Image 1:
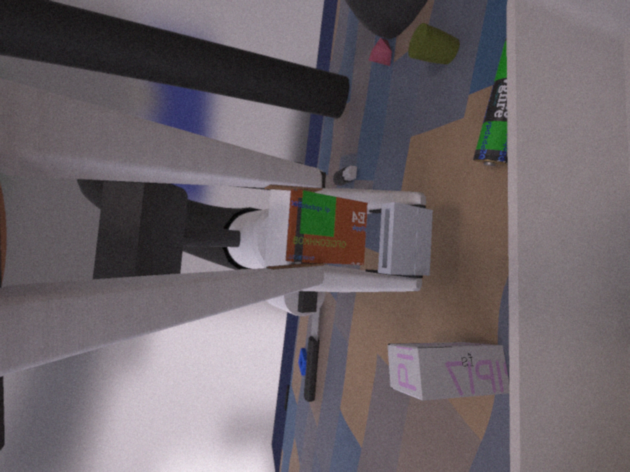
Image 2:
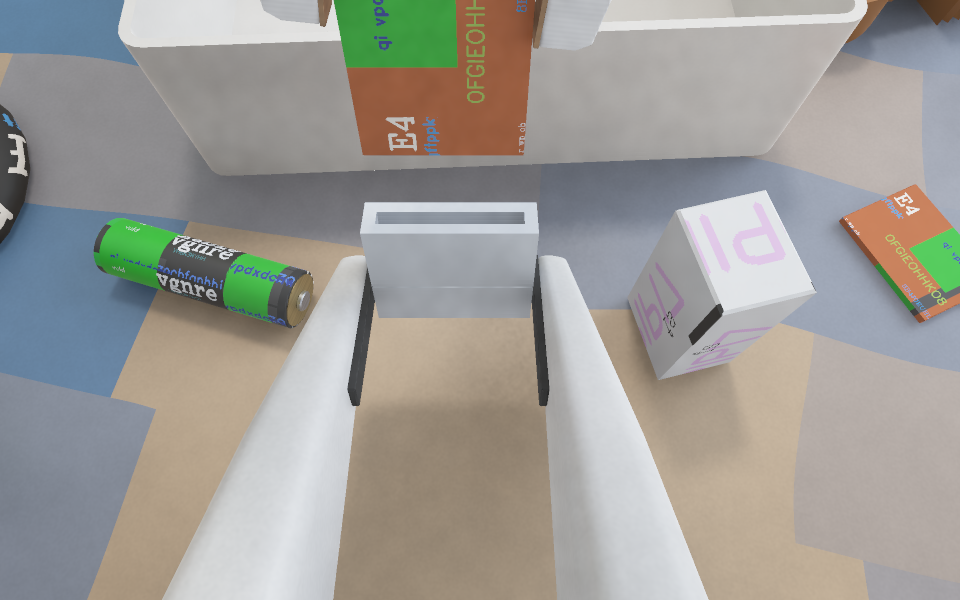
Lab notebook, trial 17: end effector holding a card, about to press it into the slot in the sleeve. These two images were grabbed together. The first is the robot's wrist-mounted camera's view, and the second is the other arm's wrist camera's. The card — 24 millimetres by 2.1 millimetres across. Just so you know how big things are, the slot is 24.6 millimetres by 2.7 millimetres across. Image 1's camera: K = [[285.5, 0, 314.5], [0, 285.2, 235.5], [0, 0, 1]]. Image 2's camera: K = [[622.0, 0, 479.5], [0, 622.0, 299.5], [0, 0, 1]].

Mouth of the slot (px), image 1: x=386, y=238
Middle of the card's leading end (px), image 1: x=364, y=233
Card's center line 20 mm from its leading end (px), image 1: x=320, y=228
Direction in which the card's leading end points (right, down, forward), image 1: [0.86, 0.09, 0.50]
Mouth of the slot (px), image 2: x=450, y=217
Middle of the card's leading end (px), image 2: x=443, y=151
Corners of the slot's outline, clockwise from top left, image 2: x=376, y=211, x=524, y=211, x=524, y=223, x=374, y=223
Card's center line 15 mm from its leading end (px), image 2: x=438, y=61
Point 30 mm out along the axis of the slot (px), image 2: x=441, y=50
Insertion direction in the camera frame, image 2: [0.00, 0.60, 0.80]
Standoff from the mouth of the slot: 12.7 mm
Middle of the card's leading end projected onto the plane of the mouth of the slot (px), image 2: x=447, y=212
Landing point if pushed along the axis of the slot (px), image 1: x=388, y=236
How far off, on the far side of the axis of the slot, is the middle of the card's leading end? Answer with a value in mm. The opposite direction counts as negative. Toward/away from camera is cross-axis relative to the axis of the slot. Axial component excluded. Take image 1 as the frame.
-1.3
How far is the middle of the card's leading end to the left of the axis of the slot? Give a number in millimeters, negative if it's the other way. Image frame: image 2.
0.4
